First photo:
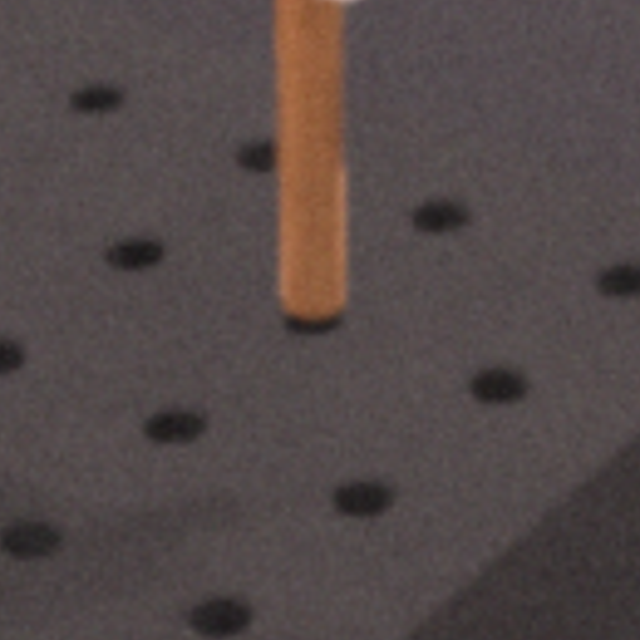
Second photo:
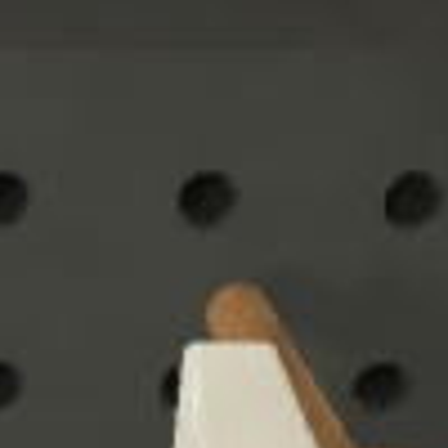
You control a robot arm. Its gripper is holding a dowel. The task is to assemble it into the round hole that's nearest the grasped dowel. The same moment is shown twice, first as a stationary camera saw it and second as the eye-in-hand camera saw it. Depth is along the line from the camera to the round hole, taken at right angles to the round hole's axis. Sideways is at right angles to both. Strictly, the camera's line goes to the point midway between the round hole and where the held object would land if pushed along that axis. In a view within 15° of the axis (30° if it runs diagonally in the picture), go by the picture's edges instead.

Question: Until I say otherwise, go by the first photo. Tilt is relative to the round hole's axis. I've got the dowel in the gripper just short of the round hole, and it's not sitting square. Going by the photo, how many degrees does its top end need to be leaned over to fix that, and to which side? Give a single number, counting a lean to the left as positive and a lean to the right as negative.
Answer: 2°
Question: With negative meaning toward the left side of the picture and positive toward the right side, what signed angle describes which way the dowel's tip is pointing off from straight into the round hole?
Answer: -2°
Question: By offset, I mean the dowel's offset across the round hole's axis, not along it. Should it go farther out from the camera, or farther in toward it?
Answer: Farther in toward the camera, 2.8 mm.
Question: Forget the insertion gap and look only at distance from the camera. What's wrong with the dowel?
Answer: Too far from the camera.
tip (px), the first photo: (313, 300)
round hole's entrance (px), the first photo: (362, 494)
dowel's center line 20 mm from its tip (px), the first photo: (310, 112)
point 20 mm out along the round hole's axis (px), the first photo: (351, 311)
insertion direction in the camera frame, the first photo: [0.10, 0.87, 0.48]
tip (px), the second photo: (237, 312)
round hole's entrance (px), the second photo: (207, 201)
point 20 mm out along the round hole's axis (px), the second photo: (245, 271)
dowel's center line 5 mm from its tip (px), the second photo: (247, 332)
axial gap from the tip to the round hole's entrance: 19.5 mm
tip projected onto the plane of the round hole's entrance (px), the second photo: (201, 241)
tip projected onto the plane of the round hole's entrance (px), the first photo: (324, 478)
